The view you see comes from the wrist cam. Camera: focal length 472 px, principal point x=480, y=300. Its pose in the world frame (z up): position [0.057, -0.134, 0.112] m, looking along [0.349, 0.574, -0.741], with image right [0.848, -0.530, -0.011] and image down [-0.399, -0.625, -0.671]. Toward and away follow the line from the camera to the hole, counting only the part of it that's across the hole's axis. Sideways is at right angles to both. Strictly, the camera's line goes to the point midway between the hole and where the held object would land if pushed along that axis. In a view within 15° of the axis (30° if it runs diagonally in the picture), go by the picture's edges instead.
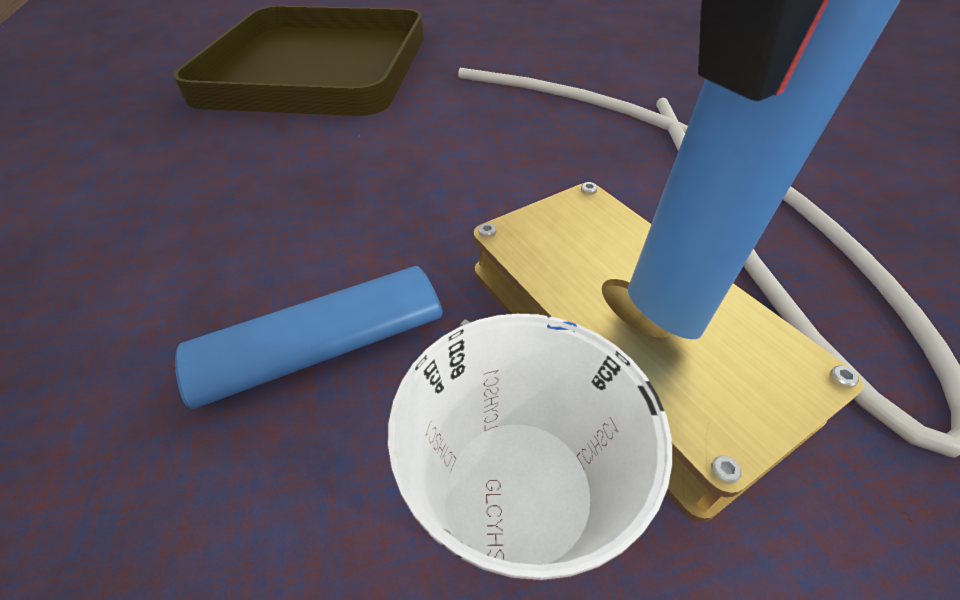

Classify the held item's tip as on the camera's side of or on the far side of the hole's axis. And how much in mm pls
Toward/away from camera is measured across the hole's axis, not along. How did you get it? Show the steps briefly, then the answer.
Tip at x=662, y=311, hole at x=636, y=306
Gap along the axis ≈ 5.9 mm
Pushed straight in, it lands at x=657, y=323
Its miss has a component of 8.7 px towards the camera
Scale that way ≈ 2.19 px/mm
Offset = 8.7 / 2.19 = 4.0 mm
Answer: 4.0 mm to the camera's side
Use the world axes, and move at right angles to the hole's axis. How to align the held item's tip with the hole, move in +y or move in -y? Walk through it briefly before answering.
Move right ≈ -8.1 mm, along [0.50, -0.87, 0.00]
Move away from the camera ≈ 4.0 mm, along [0.87, 0.50, 0.00]
y: -8.1 × -0.87 + 4.0 × 0.5 = 9.0 mm
Answer: +y
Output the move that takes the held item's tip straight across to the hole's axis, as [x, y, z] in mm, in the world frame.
[-0.6, 9.0, 0.0]
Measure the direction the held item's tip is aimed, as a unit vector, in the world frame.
[-0.06, 0.00, -1.00]
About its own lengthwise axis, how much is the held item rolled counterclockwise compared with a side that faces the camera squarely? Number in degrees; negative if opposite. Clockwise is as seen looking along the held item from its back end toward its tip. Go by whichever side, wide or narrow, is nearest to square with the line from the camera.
-24
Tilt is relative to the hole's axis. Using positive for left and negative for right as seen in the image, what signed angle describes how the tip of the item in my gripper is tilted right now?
2°
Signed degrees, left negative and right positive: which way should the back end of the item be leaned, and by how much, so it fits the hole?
-2°
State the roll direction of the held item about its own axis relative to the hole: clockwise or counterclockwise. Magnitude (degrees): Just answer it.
2° counterclockwise
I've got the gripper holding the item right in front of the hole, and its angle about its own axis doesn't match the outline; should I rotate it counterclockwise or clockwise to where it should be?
Rotate it 2° clockwise.
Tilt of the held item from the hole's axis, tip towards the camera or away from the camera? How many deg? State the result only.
3° towards
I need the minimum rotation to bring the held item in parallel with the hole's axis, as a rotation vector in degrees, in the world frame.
[0, -3, 0]
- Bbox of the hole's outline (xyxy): [601, 279, 674, 337]
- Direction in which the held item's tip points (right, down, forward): [-0.04, 0.69, 0.72]
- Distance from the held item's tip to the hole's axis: 9.0 mm
